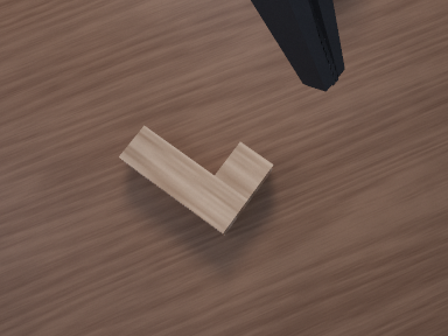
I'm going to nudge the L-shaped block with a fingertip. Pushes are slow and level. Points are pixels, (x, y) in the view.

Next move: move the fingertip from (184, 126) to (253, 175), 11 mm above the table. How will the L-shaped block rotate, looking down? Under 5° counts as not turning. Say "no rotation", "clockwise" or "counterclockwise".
clockwise
